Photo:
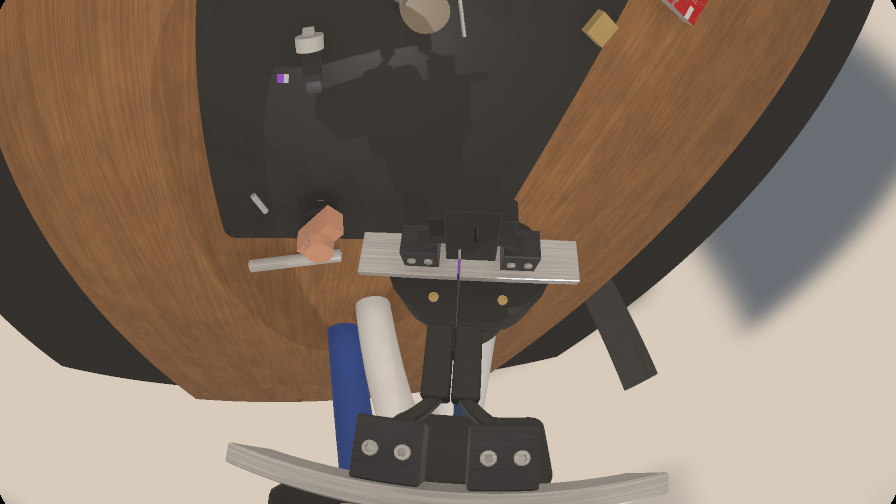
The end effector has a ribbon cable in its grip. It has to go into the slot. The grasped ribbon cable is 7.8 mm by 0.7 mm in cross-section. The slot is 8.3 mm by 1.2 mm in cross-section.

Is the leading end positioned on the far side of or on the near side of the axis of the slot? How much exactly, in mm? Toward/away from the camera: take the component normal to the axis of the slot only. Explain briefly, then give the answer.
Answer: Leading end at [459, 256], slot at [475, 236]
Gap along the axis ≈ 7.1 mm
Pushed straight in, it lands at [460, 240]
Its miss has a component of 4.9 px to the far side
Scale that way ≈ 1.79 px/mm
Offset = 4.9 / 1.79 = 2.7 mm
Answer: 2.7 mm to the far side
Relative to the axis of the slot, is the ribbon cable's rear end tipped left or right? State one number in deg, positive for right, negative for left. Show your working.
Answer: Leading end at [459, 256]
30 mm back along its center line: [454, 337]
If it were straight, that would be at [454, 340]
The difference has a component of 0.1 px right
At about 3.46 px/mm, that's 0.1 / 3.46 = 0.0 mm
Its rear end leans asin(0.0 / 30) = 0° that way
Answer: 0
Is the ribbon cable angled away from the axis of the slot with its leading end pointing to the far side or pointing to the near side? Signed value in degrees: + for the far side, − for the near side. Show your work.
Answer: If it were straight, the ribbon cable would be seen about 55° from end-on
It's seen about 51° from end-on
Its rear end leans 55 - 51 = 4° to the near side, so its leading end points to the far side
Answer: 4
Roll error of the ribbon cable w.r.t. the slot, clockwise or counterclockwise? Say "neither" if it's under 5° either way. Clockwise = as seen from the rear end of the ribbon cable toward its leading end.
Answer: neither
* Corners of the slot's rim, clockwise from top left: [474, 228], [477, 228], [476, 243], [473, 243]
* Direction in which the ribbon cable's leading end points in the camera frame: [0.07, -0.76, 0.64]
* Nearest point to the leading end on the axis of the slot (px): [475, 252]
